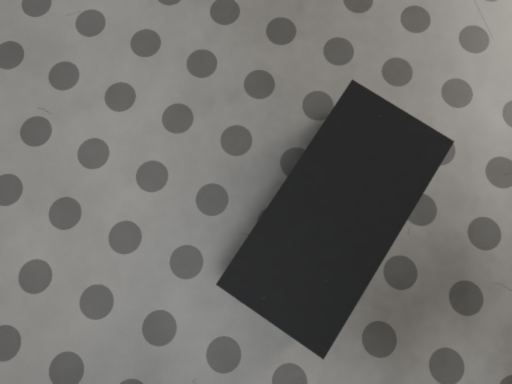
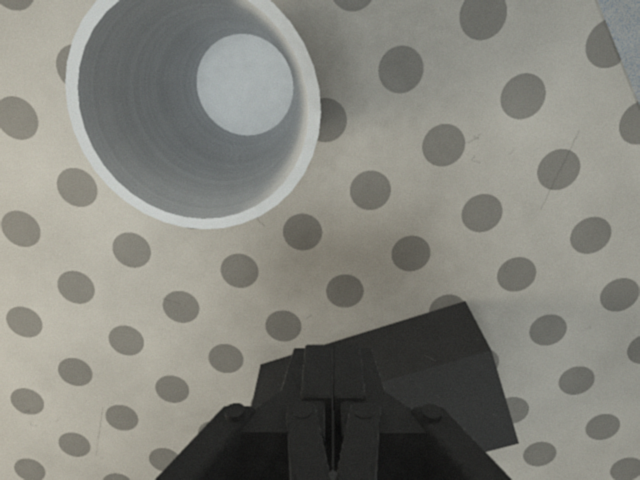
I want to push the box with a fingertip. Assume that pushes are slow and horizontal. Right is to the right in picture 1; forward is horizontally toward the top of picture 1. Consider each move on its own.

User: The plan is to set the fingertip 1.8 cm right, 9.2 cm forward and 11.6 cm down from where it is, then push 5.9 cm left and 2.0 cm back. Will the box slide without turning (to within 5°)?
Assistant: No

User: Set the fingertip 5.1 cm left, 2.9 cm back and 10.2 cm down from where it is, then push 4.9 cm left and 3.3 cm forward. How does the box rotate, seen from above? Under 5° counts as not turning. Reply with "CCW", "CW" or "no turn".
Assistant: CW

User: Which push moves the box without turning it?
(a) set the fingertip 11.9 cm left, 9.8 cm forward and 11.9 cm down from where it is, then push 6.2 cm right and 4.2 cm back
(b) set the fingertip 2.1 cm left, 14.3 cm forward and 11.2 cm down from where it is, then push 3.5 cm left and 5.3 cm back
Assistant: (b)

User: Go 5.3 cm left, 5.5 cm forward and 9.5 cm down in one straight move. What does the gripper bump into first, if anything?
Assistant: The box

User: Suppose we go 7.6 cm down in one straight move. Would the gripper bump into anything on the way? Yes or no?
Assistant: No

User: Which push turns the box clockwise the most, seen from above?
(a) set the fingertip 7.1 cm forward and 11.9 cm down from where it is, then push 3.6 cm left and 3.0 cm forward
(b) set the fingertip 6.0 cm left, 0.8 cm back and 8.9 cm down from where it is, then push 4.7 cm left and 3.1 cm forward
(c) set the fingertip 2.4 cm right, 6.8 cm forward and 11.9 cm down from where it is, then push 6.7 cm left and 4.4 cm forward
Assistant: (b)
